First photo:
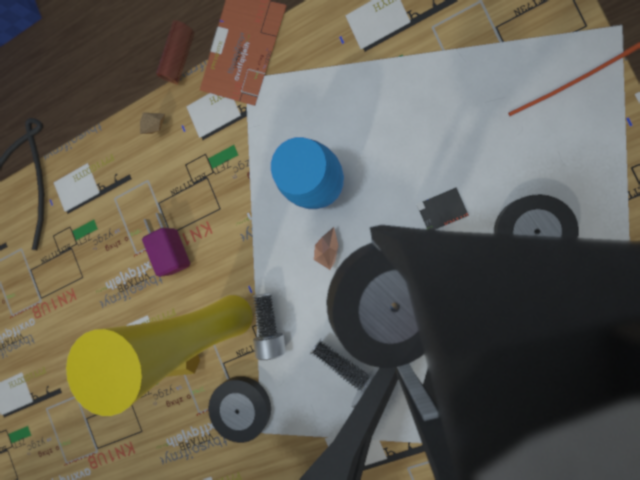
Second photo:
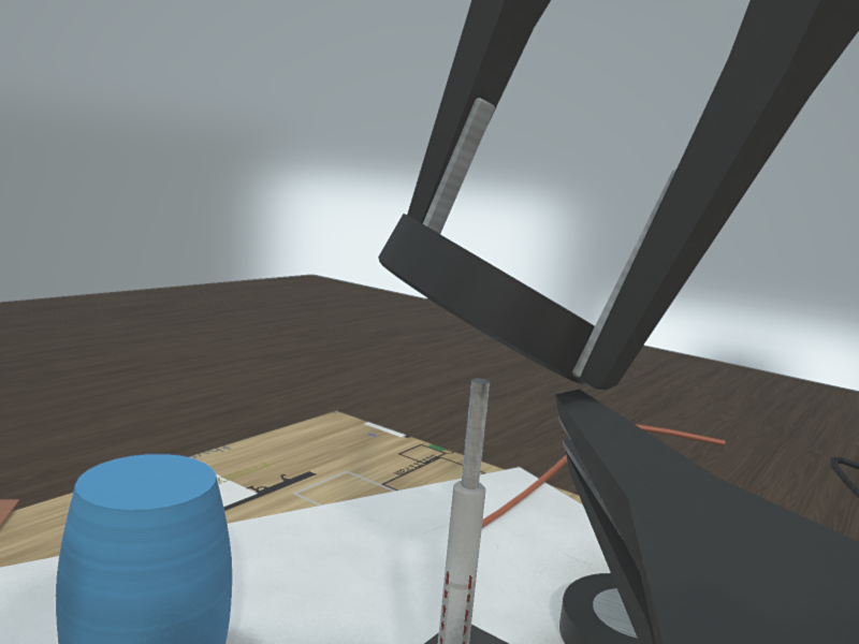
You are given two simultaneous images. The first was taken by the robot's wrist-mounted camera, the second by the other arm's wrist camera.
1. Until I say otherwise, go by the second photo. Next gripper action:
Swing the held part's rear end 25 deg left and 7 deg closer to the camera, pivoting on its leading end. Move the held part 0.09 cm right and 0.20 cm closer to the camera. Then guide it straight on.
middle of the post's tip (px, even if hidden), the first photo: (384, 299)
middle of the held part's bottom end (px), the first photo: (384, 299)
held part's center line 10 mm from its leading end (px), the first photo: (393, 306)
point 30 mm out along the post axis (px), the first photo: (382, 311)
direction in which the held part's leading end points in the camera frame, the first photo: [-0.23, -0.16, 0.96]
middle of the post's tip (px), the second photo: (480, 381)
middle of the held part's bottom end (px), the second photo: (482, 321)
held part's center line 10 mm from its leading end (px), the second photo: (506, 281)
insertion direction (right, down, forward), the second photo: [-0.09, 0.97, 0.21]
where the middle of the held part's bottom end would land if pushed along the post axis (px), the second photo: (476, 378)
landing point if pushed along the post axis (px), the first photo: (384, 295)
